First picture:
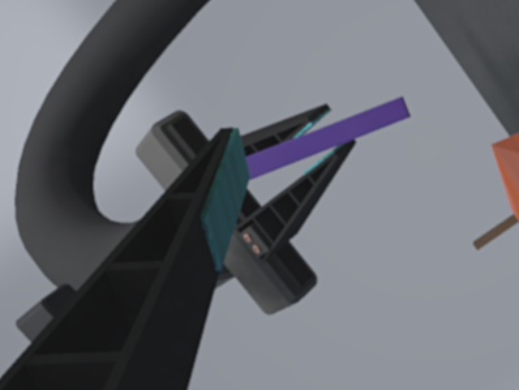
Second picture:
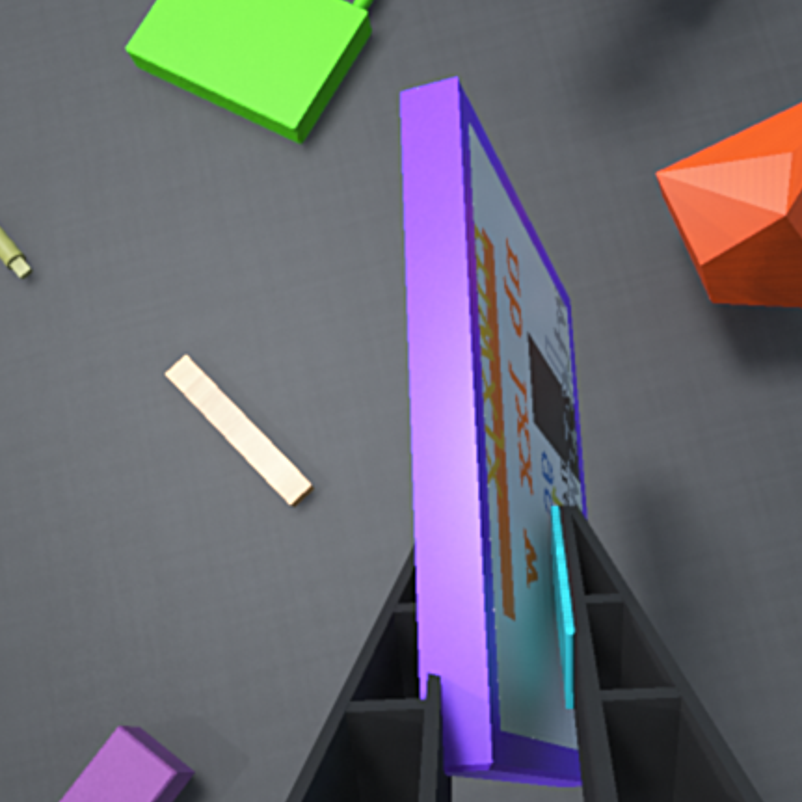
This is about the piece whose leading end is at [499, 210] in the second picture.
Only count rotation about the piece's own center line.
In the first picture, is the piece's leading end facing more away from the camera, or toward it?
toward
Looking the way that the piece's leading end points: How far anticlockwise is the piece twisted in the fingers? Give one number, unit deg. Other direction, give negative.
16.1
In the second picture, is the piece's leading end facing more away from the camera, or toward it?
away
